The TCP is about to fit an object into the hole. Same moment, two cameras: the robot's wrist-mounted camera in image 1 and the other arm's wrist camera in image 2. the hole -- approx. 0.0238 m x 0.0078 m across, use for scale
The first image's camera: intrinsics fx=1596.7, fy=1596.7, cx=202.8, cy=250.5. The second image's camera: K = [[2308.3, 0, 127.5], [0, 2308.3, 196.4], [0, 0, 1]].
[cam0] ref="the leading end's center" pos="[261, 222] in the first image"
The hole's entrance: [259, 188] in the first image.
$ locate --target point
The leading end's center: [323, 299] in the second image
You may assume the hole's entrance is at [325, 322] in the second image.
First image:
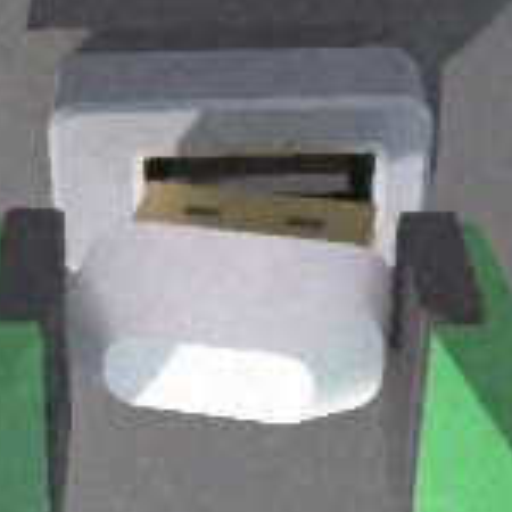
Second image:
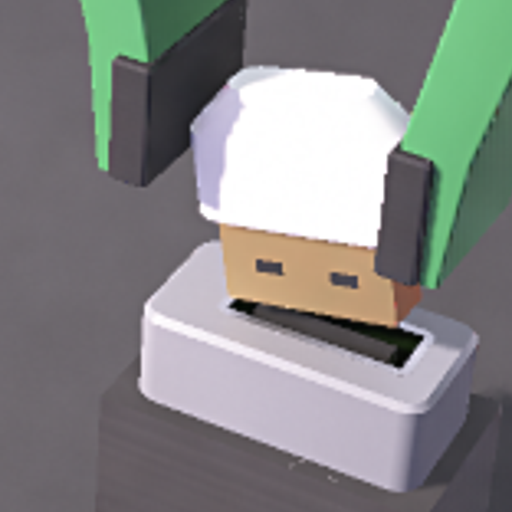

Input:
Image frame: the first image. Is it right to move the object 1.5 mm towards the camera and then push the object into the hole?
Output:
Not yet. Tilt the object's rear end 12° right and 3° away from the camera, pivoting on its leading end. Roll it 2° counterclockwise, as seen from its rear end. Then make that move, and push it straight in.
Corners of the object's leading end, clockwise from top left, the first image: [150, 179], [377, 203], [372, 265], [150, 241]
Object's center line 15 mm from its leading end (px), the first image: [235, 297]
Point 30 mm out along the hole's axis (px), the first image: [274, 351]
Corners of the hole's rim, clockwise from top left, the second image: [254, 277], [425, 336], [401, 369], [226, 307]
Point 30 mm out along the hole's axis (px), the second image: [348, 119]
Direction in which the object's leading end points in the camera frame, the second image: [0.13, 0.88, 0.45]
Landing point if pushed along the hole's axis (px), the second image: [320, 328]
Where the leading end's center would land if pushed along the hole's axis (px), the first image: [259, 201]
